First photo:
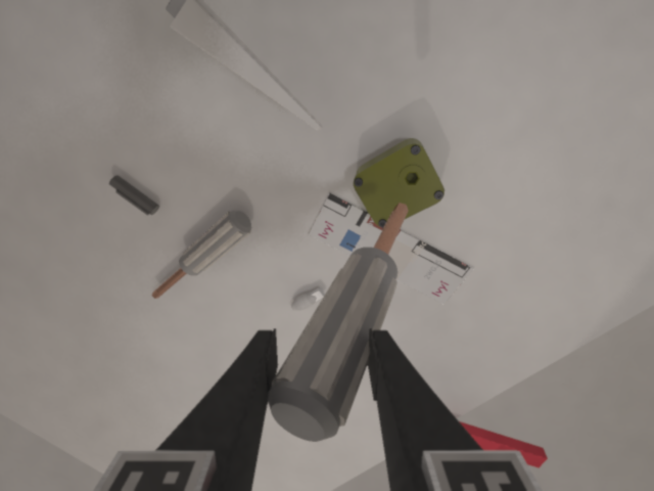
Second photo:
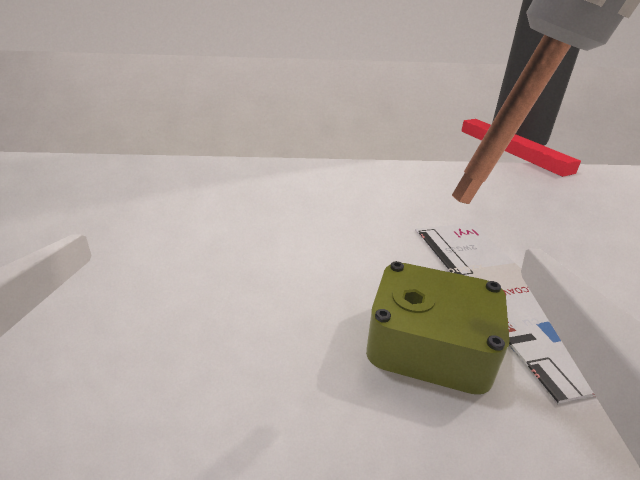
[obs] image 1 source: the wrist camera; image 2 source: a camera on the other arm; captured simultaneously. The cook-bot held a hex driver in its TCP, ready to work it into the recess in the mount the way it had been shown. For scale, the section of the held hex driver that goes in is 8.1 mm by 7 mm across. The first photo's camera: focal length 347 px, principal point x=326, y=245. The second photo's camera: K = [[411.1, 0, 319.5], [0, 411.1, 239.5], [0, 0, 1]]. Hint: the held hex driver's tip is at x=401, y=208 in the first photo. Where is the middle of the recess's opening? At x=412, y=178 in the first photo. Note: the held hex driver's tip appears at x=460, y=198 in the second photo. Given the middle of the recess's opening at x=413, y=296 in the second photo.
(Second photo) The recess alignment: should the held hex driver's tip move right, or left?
Left
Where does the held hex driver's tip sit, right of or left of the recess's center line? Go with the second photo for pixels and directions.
Right
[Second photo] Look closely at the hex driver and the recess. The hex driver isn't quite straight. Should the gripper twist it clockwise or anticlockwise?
anticlockwise
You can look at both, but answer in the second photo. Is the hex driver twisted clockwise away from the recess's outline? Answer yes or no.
Yes
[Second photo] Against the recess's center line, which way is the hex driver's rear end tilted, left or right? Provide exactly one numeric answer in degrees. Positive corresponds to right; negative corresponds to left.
16
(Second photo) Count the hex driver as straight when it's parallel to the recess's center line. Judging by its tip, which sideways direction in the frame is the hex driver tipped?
Left
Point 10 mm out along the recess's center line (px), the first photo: x=412, y=182
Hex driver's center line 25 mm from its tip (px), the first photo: x=391, y=230
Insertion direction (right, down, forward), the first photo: [0.16, -0.43, 0.89]
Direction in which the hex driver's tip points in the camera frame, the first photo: [0.38, -0.53, 0.75]
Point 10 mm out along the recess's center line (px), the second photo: x=417, y=278
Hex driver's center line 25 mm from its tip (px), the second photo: x=498, y=137
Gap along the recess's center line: 51 mm
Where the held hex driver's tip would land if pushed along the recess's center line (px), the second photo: x=435, y=301
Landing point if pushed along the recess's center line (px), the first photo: x=399, y=184
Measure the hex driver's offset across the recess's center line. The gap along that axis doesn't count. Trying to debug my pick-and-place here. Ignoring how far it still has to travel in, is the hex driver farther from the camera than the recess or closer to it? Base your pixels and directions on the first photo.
Farther
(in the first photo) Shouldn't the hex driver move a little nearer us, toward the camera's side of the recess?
Yes
